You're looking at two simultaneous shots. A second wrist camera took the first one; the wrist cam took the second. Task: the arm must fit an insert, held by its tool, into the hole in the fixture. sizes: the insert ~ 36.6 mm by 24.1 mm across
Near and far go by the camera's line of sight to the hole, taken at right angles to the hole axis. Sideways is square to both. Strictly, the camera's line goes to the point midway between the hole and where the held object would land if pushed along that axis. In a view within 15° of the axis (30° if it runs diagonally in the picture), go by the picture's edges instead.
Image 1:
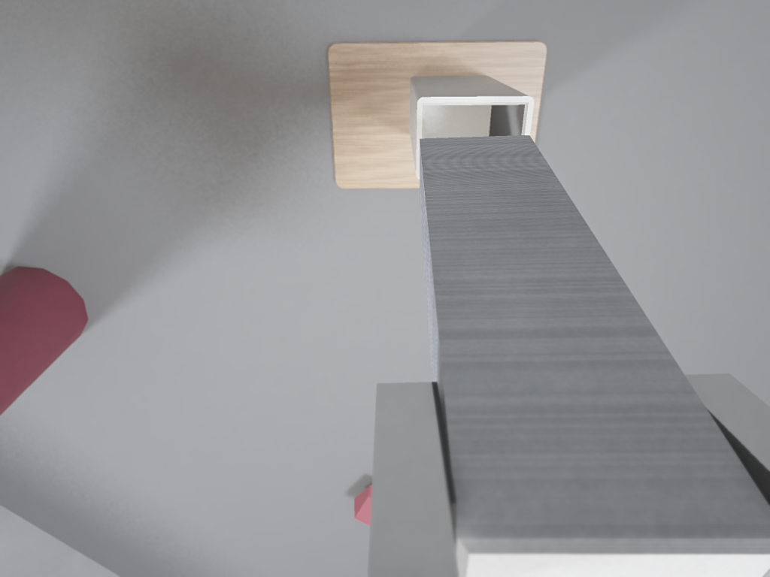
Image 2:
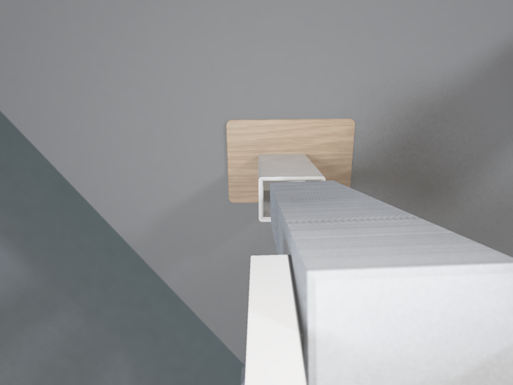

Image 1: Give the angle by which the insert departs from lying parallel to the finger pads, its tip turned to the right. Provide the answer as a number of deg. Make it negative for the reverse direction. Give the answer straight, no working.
1
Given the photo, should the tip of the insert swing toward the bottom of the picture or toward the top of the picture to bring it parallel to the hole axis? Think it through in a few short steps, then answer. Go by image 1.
Tip at [471, 169]
50 mm back along its center line: [493, 241]
If it were straight, that would be at [498, 217]
The difference has a component of 24.5 px toward the bottom of the picture
At about 3.57 px/mm, that's 24.5 / 3.57 = 6.9 mm
Its back end leans asin(6.9 / 50) = 8° that way, so its tip points toward the top of the picture
=> down
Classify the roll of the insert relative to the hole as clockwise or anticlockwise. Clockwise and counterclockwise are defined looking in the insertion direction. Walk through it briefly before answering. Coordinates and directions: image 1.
Across its tip, its midline runs from [422, 171] to [520, 168]
Matched to the hole, that would run from [422, 169] to [520, 169]
So it's rolled about 2° anticlockwise
=> anticlockwise
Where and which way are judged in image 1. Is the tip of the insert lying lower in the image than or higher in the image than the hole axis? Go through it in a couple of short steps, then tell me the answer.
Tip at [471, 169], hole at [472, 139]
Gap along the axis ≈ 23.2 mm
Pushed straight in, it lands at [463, 154]
Its miss has a component of 15.3 px toward the bottom of the picture
Scale that way ≈ 2.63 px/mm
Offset = 15.3 / 2.63 = 5.8 mm
=> lower
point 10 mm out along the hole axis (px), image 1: [476, 145]
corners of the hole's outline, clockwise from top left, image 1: [425, 105], [525, 104], [517, 171], [423, 172]
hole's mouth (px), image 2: [291, 199]
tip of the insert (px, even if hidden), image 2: [301, 201]
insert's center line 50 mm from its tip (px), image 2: [317, 220]
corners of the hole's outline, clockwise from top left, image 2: [263, 181], [320, 180], [319, 217], [263, 217]
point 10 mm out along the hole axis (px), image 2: [293, 204]
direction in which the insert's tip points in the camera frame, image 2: [-0.01, -0.15, 0.99]
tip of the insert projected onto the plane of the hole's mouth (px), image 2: [296, 191]
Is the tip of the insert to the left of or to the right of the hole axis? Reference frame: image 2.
right
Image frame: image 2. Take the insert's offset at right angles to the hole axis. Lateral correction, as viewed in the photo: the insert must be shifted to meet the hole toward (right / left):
Left
